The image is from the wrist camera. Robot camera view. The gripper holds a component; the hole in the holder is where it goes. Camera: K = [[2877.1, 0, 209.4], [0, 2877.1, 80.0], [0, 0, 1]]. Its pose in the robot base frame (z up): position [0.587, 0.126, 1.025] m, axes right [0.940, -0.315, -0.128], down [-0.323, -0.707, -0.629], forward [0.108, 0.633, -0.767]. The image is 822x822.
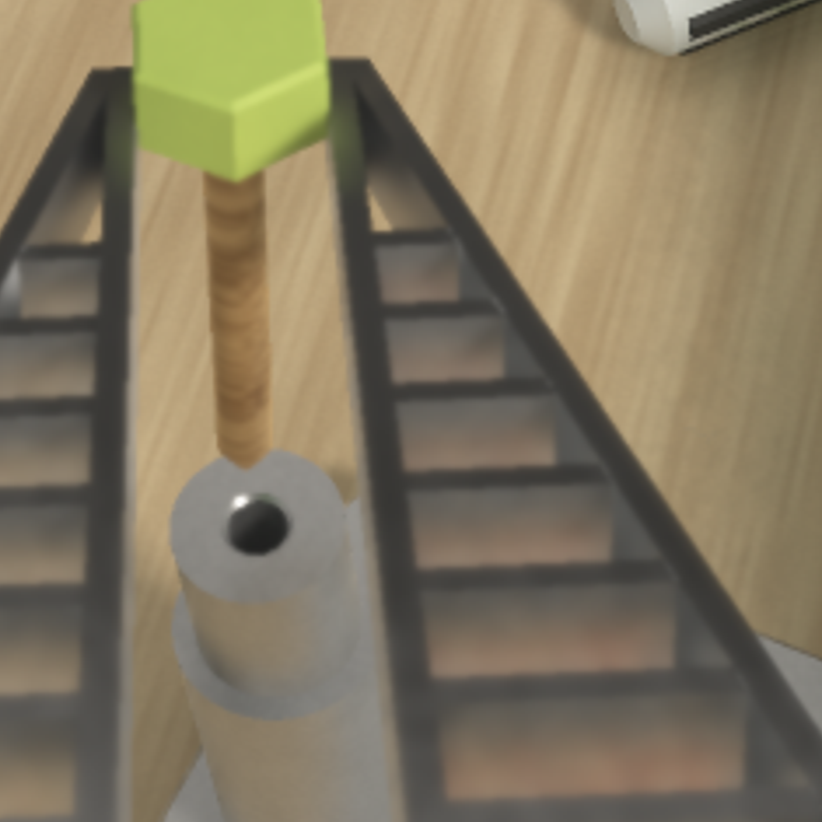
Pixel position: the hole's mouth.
[256, 524]

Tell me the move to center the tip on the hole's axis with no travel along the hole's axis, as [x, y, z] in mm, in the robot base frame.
[-0.2, -0.1, 0.0]

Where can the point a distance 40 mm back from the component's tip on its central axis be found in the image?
[230, 90]

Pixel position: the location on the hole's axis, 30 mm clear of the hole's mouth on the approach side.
[209, 312]

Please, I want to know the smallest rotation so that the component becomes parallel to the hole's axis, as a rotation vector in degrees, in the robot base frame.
[5, -7, 0]

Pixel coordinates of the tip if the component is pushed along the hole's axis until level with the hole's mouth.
[259, 523]

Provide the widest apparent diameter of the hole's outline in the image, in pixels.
62 px

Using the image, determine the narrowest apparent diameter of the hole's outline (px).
53 px

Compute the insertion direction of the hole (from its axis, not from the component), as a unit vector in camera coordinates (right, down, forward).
[0.13, 0.63, 0.77]

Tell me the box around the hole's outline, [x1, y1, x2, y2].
[226, 497, 287, 551]

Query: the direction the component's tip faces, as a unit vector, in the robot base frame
[-0.13, -0.09, -0.99]

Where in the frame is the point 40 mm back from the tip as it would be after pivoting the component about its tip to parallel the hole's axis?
[175, 149]

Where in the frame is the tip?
[245, 462]

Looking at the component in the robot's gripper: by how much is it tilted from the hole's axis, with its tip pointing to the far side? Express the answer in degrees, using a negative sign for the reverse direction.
-6

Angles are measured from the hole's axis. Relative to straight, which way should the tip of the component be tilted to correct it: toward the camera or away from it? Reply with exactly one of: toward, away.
away

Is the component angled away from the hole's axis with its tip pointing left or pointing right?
left

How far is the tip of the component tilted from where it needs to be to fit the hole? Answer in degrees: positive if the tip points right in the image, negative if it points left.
-7°

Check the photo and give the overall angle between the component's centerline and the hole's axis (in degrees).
9°
